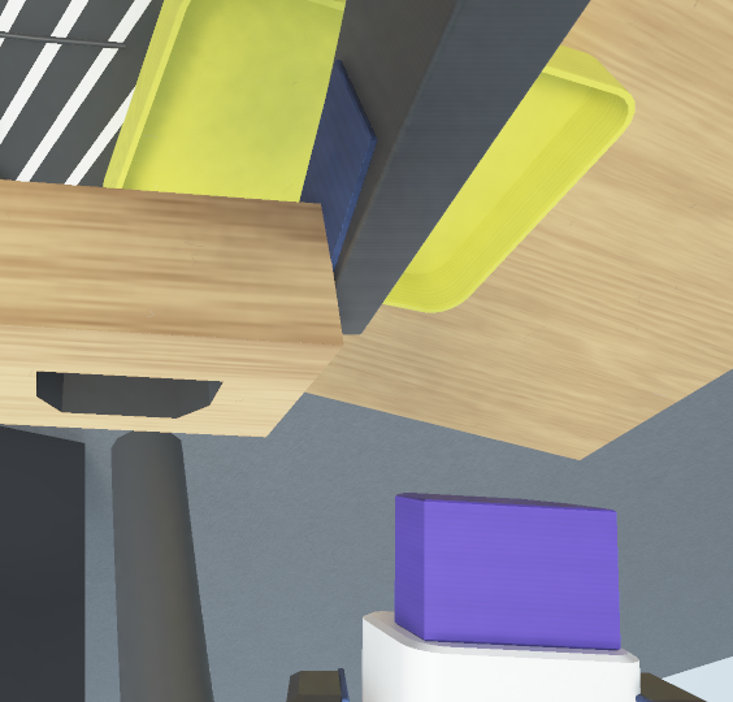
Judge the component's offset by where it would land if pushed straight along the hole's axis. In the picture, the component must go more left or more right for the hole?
More left

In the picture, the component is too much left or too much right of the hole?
Too much right

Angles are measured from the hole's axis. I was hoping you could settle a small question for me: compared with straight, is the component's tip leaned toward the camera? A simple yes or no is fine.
Yes

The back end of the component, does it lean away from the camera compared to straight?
Yes

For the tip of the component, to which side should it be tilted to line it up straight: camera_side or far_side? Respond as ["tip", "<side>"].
["tip", "far_side"]

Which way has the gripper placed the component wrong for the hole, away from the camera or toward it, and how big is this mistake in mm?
Away from the camera, 14 mm.

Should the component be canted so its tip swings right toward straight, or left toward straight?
Left
